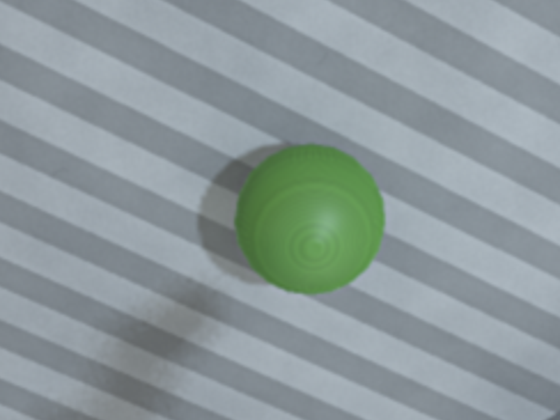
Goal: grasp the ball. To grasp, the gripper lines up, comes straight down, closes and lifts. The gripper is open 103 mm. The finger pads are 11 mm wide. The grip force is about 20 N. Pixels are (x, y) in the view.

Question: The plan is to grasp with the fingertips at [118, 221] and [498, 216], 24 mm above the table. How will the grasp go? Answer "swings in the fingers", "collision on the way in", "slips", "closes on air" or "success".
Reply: success
